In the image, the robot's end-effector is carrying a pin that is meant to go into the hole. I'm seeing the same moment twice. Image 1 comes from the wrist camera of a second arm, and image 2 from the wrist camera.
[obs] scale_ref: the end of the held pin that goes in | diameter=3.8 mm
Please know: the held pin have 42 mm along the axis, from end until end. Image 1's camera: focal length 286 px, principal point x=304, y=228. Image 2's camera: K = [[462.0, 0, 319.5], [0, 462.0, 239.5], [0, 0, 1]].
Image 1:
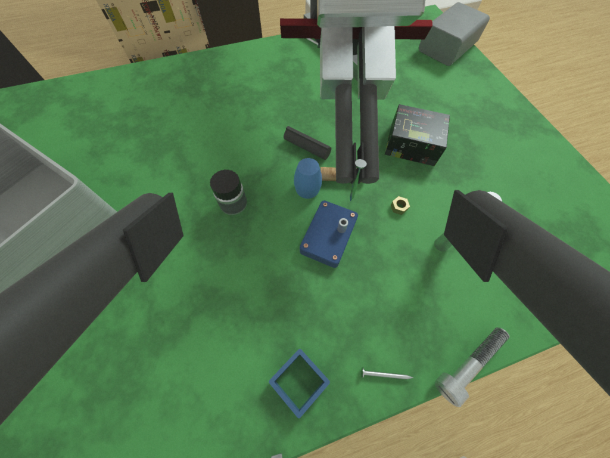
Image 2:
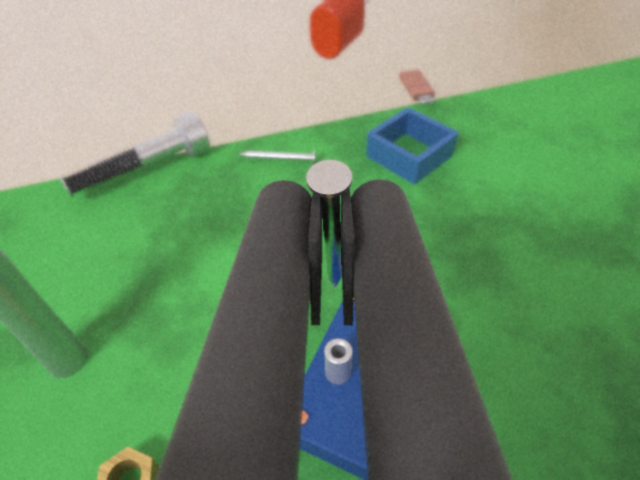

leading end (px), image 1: x=350, y=200
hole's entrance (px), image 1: x=343, y=222
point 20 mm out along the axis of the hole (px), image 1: x=346, y=211
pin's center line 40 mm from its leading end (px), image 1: x=360, y=165
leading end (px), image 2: x=335, y=286
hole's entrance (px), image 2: x=338, y=350
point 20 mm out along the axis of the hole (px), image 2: x=338, y=316
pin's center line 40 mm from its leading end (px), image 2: x=329, y=184
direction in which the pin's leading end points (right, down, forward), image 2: [0.05, 0.56, 0.83]
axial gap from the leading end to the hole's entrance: 36 mm
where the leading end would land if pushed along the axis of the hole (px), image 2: x=334, y=353
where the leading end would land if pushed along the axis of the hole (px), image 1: x=344, y=220
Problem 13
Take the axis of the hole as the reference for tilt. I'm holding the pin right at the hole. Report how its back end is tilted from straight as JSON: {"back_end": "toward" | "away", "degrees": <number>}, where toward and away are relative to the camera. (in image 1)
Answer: {"back_end": "away", "degrees": 8}
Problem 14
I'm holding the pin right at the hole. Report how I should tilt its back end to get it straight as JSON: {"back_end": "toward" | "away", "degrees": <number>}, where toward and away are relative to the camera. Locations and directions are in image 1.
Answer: {"back_end": "toward", "degrees": 8}
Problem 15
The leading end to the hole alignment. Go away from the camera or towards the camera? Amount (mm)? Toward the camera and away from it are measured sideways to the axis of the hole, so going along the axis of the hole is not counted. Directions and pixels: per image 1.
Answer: towards, 1 mm
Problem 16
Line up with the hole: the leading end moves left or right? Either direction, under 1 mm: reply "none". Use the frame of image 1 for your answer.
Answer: none
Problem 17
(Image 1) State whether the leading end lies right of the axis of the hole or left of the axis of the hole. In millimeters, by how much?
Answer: right, 1 mm
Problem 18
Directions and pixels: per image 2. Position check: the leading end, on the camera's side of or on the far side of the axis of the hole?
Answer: camera's side
